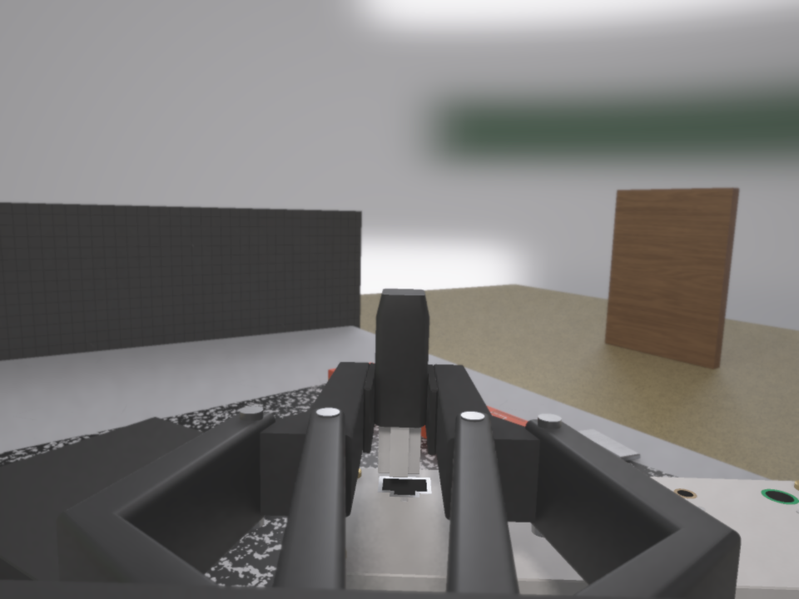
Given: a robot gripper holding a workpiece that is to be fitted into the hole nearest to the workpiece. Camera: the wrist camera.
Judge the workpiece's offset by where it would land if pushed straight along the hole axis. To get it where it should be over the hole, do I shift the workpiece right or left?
right

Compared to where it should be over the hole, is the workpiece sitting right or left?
left

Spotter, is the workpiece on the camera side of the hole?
No

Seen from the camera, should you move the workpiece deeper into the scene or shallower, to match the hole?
Shallower

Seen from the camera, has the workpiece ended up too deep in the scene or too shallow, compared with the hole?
Too deep
